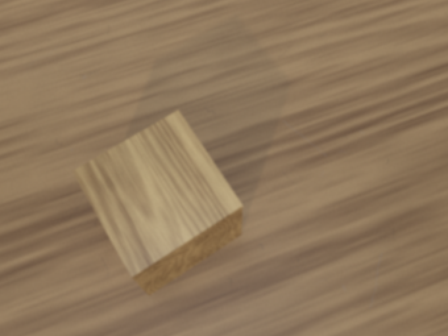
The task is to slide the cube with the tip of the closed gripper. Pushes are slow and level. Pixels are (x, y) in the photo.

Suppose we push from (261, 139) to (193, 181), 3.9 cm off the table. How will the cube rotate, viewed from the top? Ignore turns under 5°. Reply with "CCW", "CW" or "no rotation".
no rotation
